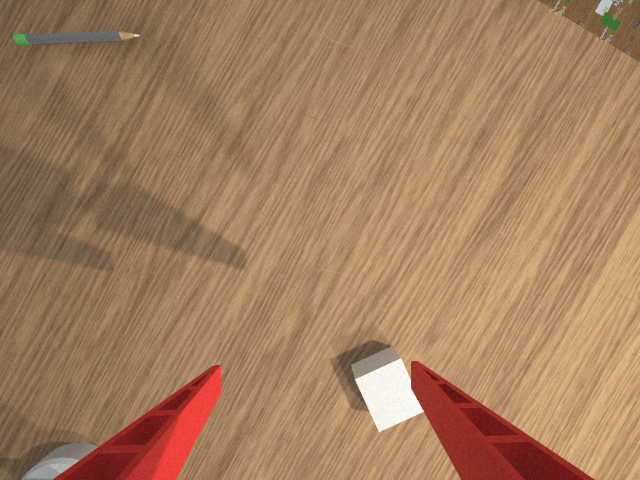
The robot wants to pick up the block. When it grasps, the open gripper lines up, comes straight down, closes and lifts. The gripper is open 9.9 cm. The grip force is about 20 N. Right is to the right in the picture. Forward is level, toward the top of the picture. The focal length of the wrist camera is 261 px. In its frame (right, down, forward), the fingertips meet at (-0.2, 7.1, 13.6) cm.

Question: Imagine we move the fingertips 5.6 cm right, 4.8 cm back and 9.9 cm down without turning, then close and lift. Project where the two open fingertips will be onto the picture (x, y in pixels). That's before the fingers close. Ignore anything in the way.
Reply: (323, 368) and (431, 366)

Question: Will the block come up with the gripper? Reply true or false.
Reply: false

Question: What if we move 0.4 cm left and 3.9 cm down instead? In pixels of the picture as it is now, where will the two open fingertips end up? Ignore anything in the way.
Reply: (236, 346) and (384, 343)

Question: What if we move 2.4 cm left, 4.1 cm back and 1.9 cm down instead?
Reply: (192, 429) and (359, 425)

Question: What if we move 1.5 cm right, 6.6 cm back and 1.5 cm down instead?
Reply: (257, 475) and (425, 470)

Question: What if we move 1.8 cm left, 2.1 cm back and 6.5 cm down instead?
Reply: (228, 357) and (356, 355)

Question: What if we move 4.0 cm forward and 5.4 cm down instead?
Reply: (247, 281) and (383, 279)

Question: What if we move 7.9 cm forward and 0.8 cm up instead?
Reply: (214, 226) and (419, 224)

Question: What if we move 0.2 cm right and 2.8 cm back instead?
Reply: (224, 431) and (413, 427)

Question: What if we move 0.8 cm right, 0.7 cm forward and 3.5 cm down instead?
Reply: (252, 337) and (403, 335)
